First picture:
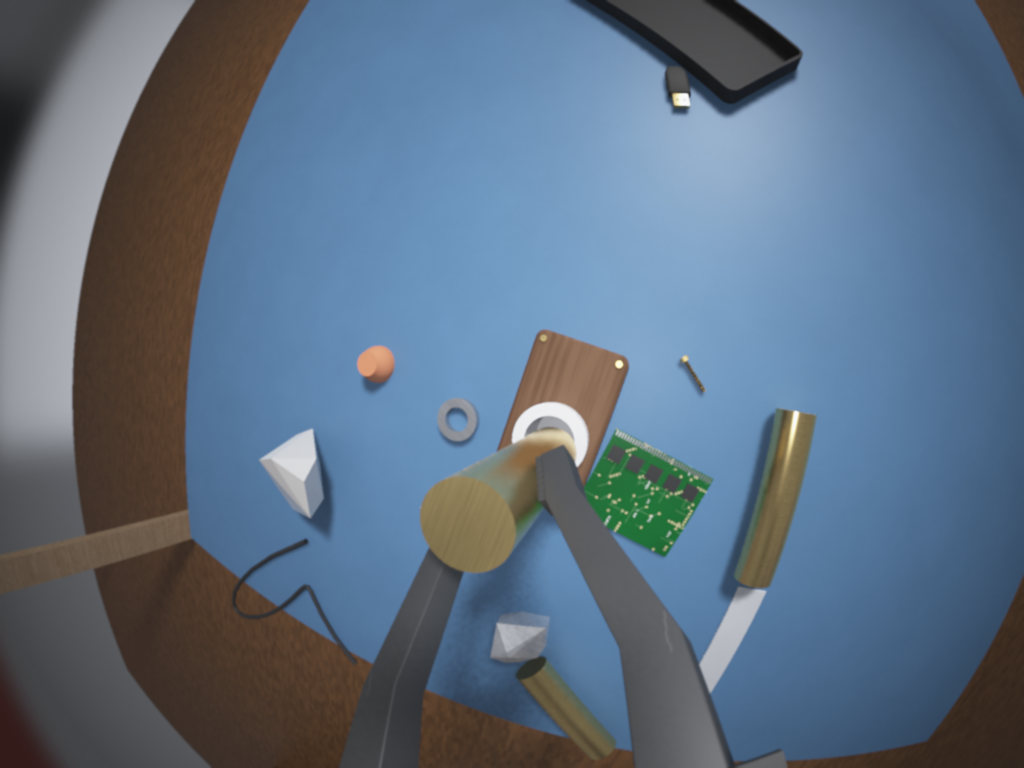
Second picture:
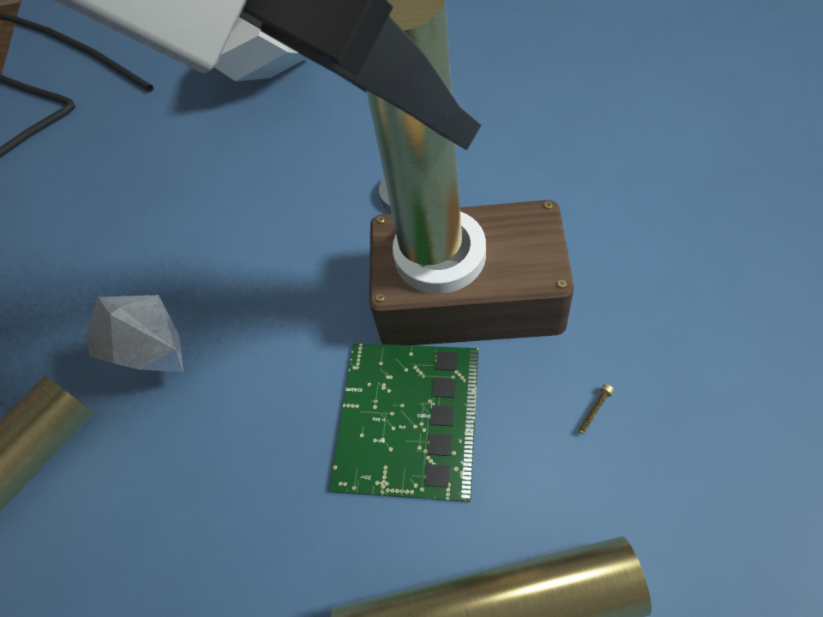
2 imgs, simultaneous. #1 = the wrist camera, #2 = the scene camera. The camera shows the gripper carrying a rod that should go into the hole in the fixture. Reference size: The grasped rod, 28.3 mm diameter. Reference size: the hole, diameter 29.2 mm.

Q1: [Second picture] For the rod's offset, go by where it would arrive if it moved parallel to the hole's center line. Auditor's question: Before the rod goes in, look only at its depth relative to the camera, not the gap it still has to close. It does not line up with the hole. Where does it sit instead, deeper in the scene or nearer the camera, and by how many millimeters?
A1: Nearer the camera, 4.2 mm
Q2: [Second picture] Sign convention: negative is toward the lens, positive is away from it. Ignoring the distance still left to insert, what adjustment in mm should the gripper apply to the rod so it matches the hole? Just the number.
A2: 4.2
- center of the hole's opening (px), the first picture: (548, 441)
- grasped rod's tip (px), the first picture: (550, 453)
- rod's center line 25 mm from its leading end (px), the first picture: (539, 462)
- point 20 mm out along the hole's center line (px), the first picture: (540, 447)
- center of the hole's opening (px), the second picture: (438, 243)
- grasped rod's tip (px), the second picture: (429, 239)
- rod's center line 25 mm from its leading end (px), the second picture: (424, 201)
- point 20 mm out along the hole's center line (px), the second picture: (435, 215)
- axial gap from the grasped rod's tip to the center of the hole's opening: 9.9 mm
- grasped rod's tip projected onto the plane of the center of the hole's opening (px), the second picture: (431, 252)
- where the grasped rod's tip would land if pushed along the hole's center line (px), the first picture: (554, 450)
